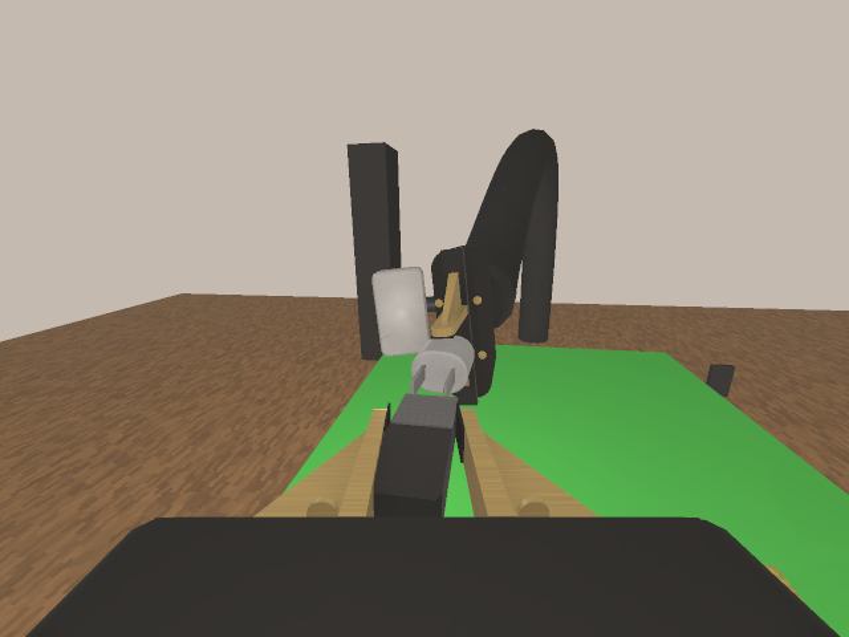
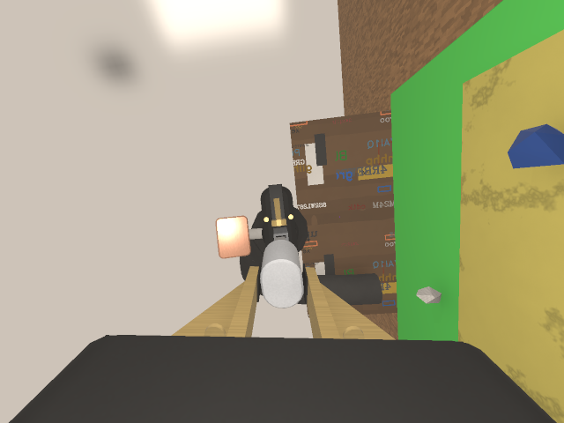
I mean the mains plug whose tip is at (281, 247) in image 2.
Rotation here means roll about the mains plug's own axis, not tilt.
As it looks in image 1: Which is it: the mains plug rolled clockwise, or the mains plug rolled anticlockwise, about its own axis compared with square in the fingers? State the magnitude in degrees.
Clockwise, 8 degrees
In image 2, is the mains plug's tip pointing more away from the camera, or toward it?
Away
